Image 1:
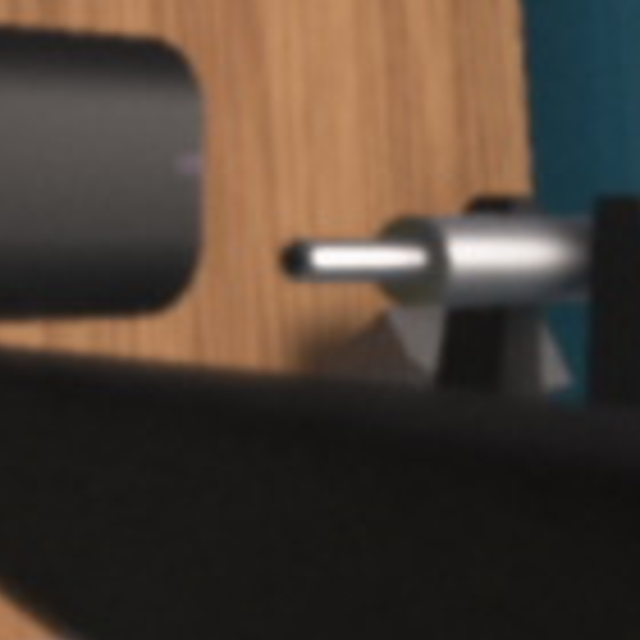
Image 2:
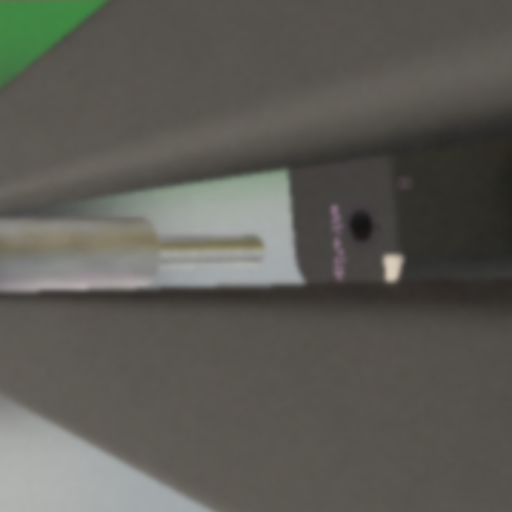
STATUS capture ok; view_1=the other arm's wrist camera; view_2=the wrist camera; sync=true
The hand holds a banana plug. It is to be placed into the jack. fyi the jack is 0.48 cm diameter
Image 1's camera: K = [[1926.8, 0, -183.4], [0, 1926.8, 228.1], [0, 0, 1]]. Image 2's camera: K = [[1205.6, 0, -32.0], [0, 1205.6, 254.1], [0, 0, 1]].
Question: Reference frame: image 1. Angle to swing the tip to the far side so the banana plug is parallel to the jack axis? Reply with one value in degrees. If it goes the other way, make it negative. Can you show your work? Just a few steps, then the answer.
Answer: Tip at (292, 261)
50 mm back along its center line: (584, 260)
If it were straight, that would be at (611, 255)
The difference has a component of 26.5 px to the far side
At about 8.98 px/mm, that's 26.5 / 8.98 = 3.0 mm
Its tail end leans asin(3.0 / 50) = 3° that way, so its tip points to the near side
Answer: 3

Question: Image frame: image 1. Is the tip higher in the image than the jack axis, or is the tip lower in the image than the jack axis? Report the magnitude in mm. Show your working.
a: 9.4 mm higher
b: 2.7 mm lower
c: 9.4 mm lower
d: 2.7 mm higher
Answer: Tip at (292, 261), jack at (113, 230)
Gap along the axis ≈ 19.8 mm
Pushed straight in, it lands at (132, 264)
Its miss has a component of 33.9 px toward the bottom of the picture
Scale that way ≈ 12.35 px/mm
Offset = 33.9 / 12.35 = 2.7 mm
Answer: b

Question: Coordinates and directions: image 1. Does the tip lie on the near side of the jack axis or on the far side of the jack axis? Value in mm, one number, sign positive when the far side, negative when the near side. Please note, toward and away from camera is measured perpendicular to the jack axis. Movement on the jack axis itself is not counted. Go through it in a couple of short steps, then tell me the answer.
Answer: Image 1: tip at (292, 261), jack at (113, 230)
Image 2: tip at (258, 250), jack at (361, 225)
Let g be the gap along the axis, d the offset away from image 1's camera, and s the offset downward in image 1
s ≈ 2.7 mm
In image 1 it looks 15.3 mm out along the axis: 0.7 g - 0.71 d + 0.01 s = 15.3
In image 2 it looks 2.1 mm across the axis (down is positive): -1.0 d + 0.02 s = 2.1
Solving: g = 19.7 mm, d = -2.0 mm
Answer: -2.0
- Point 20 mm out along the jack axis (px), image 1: (275, 229)
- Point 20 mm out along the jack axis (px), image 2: (243, 235)
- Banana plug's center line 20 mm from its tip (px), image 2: (128, 252)
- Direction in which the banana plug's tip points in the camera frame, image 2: [0.92, -0.01, 0.40]
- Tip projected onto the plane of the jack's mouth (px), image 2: (375, 239)

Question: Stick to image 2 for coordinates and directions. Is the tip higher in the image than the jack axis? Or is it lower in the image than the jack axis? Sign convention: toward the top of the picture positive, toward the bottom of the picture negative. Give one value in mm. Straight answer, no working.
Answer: -2.1

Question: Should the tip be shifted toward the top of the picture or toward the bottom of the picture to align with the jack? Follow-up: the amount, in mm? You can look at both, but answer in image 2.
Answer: Up, 2.1 mm
